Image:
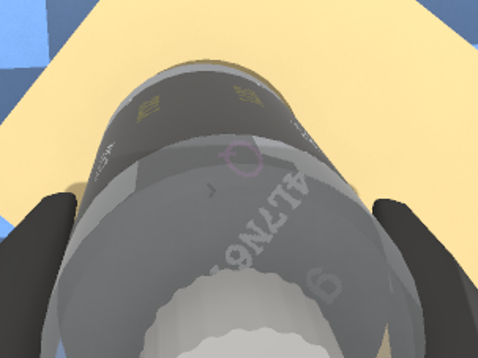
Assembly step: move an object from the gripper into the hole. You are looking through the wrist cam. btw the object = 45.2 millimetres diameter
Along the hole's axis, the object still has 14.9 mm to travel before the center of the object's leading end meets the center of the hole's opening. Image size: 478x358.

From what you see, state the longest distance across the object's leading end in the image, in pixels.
186 px
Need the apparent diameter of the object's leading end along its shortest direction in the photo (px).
181 px
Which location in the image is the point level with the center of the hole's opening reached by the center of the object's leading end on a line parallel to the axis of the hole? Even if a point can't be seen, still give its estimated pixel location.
(203, 144)
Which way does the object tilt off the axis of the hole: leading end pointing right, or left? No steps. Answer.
Left
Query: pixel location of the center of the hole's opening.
(207, 153)
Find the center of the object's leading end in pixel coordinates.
(201, 163)
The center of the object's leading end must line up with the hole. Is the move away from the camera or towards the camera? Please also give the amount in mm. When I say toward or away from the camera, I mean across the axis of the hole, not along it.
Away, 2 mm
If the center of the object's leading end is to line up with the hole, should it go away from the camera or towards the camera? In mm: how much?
Away, 2 mm
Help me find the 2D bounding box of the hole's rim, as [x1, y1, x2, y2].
[113, 59, 303, 247]
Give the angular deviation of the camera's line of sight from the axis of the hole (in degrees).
17 degrees
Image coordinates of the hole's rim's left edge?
(113, 143)
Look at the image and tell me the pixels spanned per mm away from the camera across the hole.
4.1
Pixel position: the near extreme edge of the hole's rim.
(217, 60)
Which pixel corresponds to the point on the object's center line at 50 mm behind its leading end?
(221, 271)
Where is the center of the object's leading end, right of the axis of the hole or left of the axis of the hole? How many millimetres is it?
Left, 1 mm
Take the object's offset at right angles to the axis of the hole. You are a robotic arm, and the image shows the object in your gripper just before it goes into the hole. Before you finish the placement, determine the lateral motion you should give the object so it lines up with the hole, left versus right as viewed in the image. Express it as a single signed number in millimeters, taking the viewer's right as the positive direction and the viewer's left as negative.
+1 mm
